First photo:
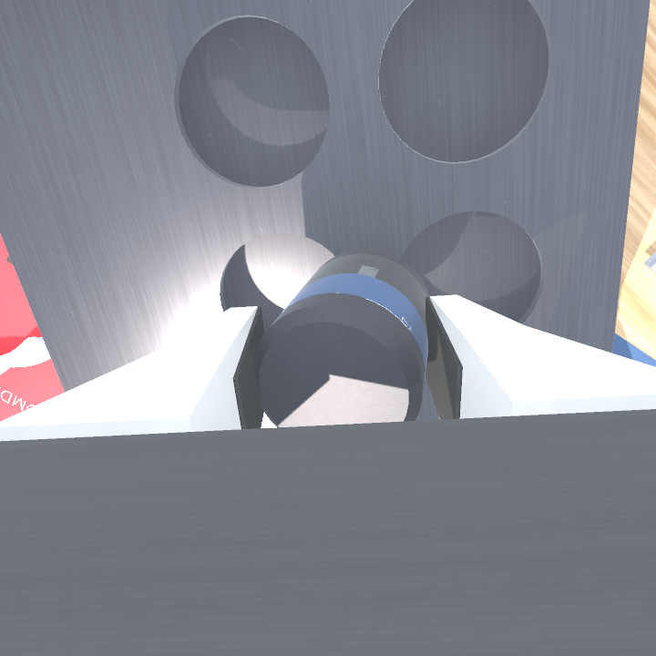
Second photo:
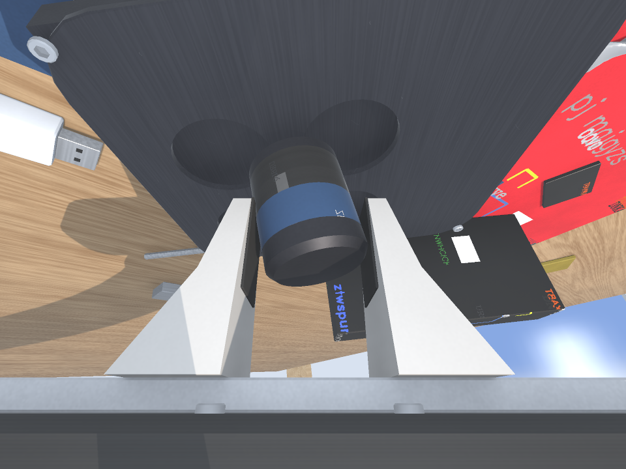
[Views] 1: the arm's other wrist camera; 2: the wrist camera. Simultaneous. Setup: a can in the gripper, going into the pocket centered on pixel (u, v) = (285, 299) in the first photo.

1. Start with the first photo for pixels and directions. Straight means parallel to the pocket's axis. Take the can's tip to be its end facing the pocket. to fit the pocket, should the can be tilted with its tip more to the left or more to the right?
left
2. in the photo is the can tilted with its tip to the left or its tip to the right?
right
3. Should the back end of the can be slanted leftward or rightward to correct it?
It should be slanted rightward.
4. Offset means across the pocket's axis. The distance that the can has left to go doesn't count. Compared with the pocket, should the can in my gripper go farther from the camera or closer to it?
It should go farther from the camera.
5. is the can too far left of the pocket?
no
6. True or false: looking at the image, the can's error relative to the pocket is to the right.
True
